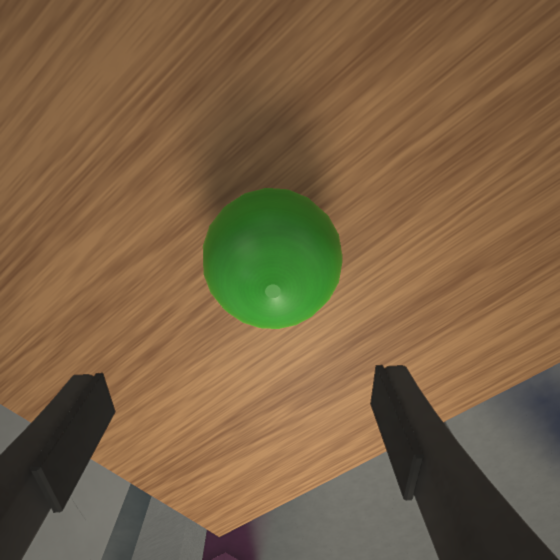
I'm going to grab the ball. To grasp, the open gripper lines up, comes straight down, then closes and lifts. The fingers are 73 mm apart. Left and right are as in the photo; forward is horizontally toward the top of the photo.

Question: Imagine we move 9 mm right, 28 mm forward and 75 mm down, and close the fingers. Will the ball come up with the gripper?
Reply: No

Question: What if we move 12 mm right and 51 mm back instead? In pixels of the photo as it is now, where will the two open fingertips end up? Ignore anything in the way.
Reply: (178, 502) and (388, 495)

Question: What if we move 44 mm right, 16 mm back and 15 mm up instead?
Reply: (270, 476) and (545, 467)

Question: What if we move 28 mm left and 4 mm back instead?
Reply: (13, 405) and (272, 397)

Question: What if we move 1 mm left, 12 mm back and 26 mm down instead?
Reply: (145, 364) and (344, 358)

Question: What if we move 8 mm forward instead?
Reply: (104, 369) and (375, 362)

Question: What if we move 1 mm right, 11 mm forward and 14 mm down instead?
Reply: (126, 331) and (368, 324)

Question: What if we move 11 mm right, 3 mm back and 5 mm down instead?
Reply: (159, 386) and (403, 379)

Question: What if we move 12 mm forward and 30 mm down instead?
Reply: (141, 301) and (352, 296)
